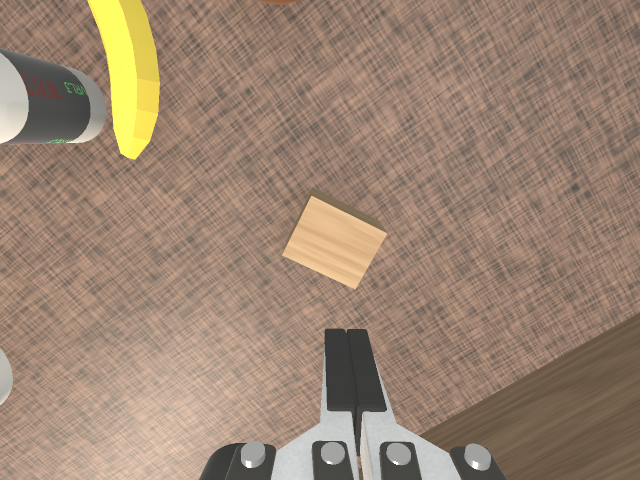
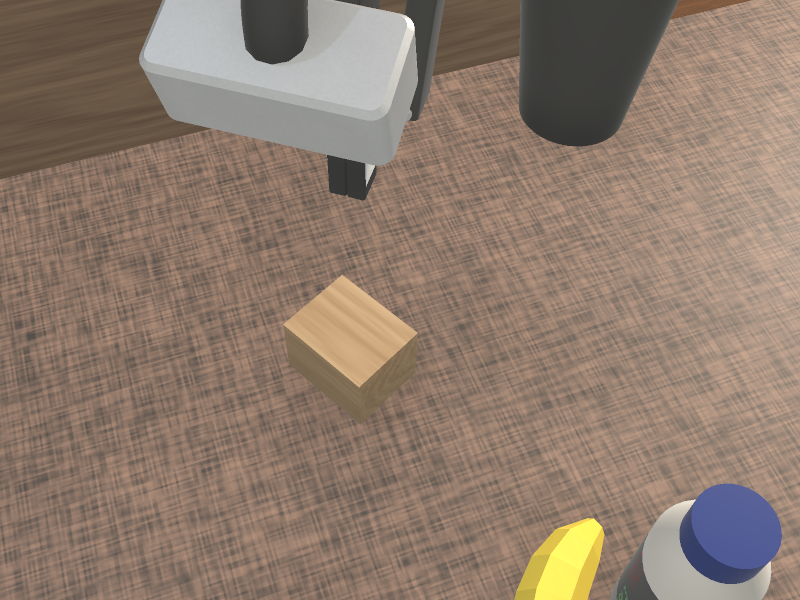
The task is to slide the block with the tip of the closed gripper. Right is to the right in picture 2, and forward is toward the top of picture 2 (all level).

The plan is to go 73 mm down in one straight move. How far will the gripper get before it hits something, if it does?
All the way
